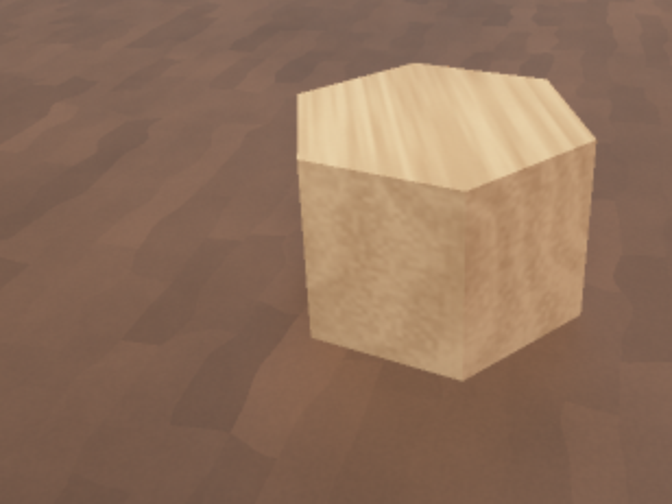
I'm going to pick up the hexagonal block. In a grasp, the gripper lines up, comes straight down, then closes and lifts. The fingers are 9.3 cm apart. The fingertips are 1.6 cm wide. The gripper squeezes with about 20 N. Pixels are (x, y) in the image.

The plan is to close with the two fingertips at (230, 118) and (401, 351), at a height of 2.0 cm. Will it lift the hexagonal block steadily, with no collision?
No.
